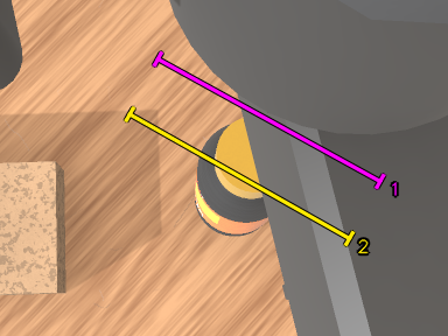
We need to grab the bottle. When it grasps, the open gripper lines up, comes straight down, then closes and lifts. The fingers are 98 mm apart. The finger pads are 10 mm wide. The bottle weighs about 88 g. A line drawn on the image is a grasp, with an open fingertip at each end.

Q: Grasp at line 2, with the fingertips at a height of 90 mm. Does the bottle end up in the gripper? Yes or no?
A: Yes
